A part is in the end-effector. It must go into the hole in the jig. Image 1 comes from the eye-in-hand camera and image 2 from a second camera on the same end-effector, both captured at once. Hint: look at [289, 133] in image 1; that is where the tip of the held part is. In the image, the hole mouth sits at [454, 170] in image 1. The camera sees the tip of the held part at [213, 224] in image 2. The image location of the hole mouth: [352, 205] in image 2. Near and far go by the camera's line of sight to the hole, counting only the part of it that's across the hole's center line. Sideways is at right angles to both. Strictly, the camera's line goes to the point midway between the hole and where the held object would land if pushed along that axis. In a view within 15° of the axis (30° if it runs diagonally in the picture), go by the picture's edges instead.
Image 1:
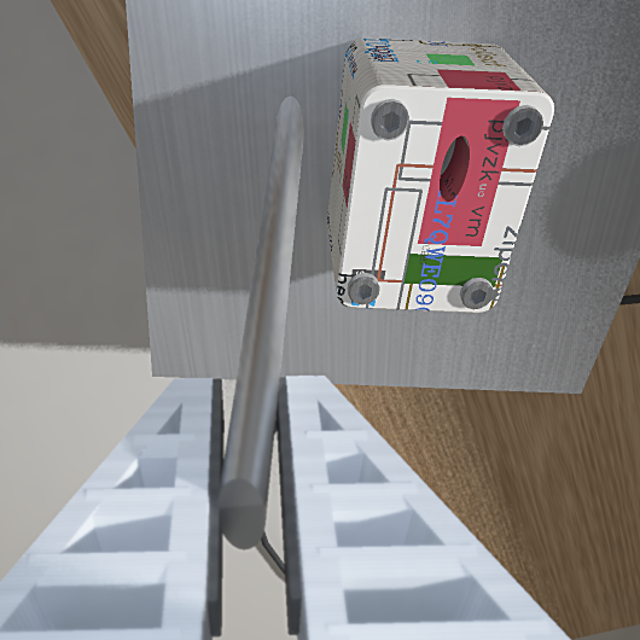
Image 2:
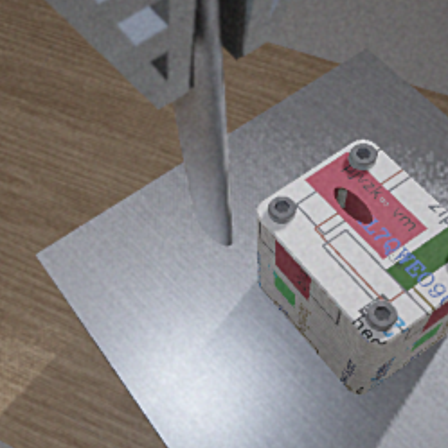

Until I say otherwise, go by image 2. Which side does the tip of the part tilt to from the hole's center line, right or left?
left
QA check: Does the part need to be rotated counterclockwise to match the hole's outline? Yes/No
No
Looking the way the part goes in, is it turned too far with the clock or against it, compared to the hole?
Against it
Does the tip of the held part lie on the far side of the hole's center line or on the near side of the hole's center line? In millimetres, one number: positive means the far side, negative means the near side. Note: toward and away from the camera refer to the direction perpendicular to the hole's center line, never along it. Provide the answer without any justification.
-13.7
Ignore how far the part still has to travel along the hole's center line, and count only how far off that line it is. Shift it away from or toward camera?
Away
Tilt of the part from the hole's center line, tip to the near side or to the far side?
far side
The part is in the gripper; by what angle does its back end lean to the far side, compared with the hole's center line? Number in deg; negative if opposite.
-9
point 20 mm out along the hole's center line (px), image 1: [477, 214]
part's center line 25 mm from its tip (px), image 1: [279, 215]
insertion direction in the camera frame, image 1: [0.02, -0.66, 0.75]
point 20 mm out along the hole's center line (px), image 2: [364, 149]
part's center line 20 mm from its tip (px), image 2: [207, 181]
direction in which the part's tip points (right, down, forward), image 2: [0.07, 0.24, 0.97]
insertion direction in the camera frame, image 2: [0.10, 0.40, 0.91]
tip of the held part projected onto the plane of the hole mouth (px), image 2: [217, 252]
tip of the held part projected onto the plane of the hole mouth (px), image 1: [288, 111]
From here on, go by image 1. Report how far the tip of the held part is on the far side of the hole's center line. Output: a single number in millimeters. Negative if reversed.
-22.4
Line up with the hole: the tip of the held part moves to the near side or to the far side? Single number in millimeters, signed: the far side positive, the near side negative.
22.4
